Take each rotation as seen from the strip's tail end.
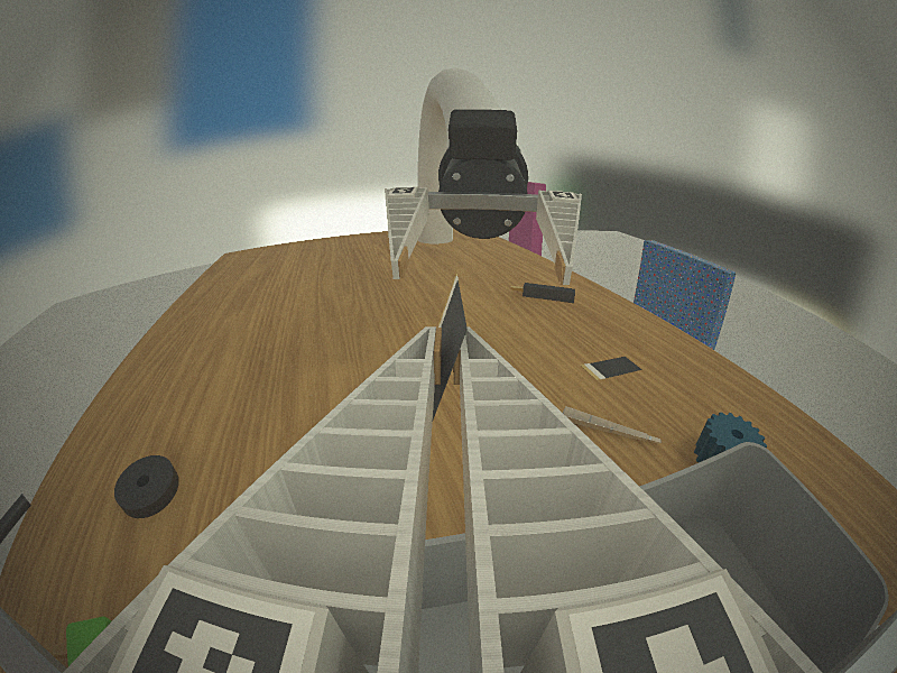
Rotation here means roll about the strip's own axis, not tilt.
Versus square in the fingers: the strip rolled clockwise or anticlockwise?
clockwise
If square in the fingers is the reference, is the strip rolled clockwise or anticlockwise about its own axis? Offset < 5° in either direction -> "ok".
clockwise
